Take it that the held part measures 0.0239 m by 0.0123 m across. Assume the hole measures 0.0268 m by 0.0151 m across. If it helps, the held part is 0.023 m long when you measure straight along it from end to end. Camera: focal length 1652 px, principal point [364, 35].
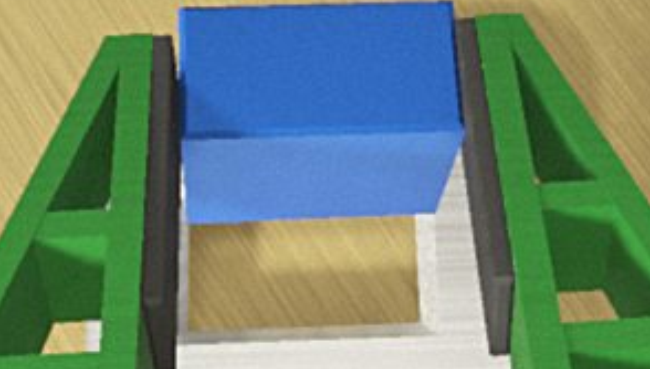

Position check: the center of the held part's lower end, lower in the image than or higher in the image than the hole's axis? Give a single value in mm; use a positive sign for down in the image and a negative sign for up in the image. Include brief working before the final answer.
Lower end at [308, 160], hole at [302, 258]
Gap along the axis ≈ 31.9 mm
Pushed straight in, it lands at [315, 244]
Its miss has a component of 14.3 px up in the image
Scale that way ≈ 8.45 px/mm
Offset = 14.3 / 8.45 = 1.7 mm
Final answer: -1.7
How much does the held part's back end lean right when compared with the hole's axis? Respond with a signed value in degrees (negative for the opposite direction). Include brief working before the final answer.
Lower end at [308, 160]
20 mm back along its center line: [318, 81]
If it were straight, that would be at [303, 90]
The difference has a component of 15.6 px right
At about 11.54 px/mm, that's 15.6 / 11.54 = 1.4 mm
Its back end leans asin(1.4 / 20) = 4° that way, so its lower end points left
Final answer: 4
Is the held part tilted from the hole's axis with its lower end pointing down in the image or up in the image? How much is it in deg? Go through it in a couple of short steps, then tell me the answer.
Lower end at [308, 160]
20 mm back along its center line: [318, 81]
If it were straight, that would be at [303, 90]
The difference has a component of 9.7 px up in the image
At about 10.83 px/mm, that's 9.7 / 10.83 = 0.9 mm
Its back end leans asin(0.9 / 20) = 3° that way, so its lower end points down in the image
Final answer: 3° down
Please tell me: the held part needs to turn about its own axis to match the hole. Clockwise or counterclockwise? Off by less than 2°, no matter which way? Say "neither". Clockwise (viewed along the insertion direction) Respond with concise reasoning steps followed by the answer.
Across its lower end, its midline runs from [191, 164] to [424, 156]
Matched to the hole, that would run from [191, 162] to [424, 159]
So it's rolled about 1° counterclockwise
Final answer: neither
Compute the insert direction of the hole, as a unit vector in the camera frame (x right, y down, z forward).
[-0.01, 0.37, 0.93]
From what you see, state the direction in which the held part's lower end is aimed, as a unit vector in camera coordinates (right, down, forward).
[-0.07, 0.41, 0.91]
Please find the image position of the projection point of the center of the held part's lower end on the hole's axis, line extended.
[293, 177]
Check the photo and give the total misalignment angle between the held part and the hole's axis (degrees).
5
